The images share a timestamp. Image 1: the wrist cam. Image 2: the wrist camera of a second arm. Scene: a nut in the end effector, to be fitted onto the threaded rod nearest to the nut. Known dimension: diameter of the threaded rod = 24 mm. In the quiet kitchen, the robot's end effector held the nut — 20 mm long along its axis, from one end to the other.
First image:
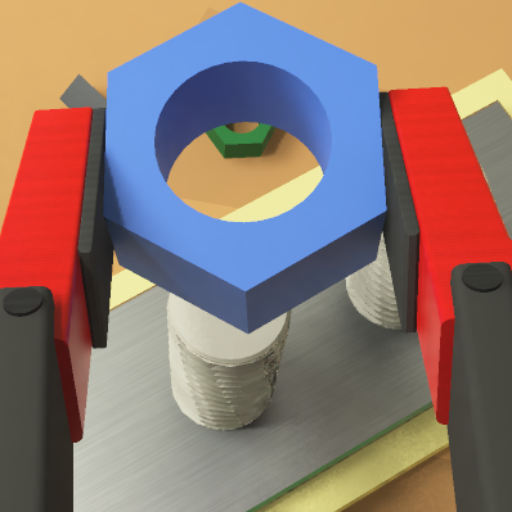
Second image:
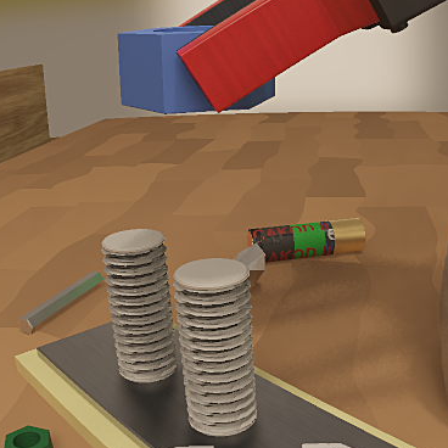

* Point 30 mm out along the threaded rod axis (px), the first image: [235, 245]
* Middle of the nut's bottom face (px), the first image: [245, 194]
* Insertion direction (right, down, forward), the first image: [-0.01, 0.43, 0.90]
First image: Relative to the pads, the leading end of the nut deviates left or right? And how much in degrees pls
0°
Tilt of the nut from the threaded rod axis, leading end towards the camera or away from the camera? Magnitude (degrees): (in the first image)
Away, 1°
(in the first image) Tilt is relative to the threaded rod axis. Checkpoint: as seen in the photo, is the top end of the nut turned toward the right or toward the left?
left
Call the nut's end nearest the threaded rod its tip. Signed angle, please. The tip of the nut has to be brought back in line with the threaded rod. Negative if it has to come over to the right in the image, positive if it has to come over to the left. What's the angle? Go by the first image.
3°
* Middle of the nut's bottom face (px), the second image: [199, 100]
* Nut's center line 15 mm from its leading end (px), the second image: [197, 48]
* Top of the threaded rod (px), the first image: [230, 303]
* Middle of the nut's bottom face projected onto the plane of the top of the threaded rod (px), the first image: [234, 303]
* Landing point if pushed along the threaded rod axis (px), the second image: [210, 269]
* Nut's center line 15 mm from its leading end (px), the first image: [243, 155]
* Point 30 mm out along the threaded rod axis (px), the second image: [204, 174]
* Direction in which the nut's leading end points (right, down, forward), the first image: [0.05, 0.42, 0.91]
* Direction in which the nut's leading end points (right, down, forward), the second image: [0.01, 0.93, 0.36]
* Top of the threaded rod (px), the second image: [210, 270]
